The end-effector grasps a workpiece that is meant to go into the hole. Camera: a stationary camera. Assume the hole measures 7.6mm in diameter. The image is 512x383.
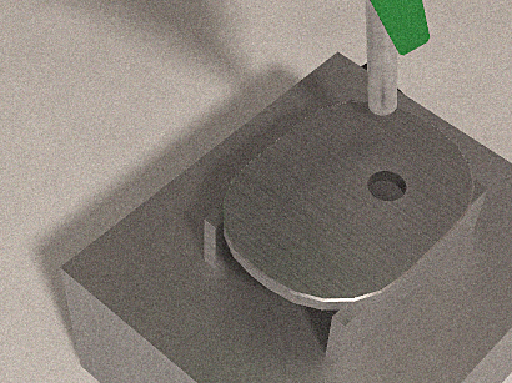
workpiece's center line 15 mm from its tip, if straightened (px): [394, 46]
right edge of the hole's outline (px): [406, 189]
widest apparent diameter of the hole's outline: 39 px
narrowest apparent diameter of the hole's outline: 30 px
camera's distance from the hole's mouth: 20.3 cm
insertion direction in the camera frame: [-0.05, 0.56, 0.83]
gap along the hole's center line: 8 mm
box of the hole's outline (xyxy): [367, 170, 406, 200]
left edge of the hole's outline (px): [367, 182]
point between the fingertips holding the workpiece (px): [389, 4]
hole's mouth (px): [386, 185]
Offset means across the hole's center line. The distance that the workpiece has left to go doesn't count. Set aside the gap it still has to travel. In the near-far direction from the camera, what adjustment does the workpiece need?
Move it nearer the camera.
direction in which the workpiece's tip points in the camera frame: [0.10, 0.52, 0.85]
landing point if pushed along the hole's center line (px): [377, 131]
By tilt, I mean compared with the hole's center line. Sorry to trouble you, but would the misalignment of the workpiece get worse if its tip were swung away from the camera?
Yes
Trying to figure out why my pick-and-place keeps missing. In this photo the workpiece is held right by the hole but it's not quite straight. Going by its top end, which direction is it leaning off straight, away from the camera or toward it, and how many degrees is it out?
Toward the camera, 5°
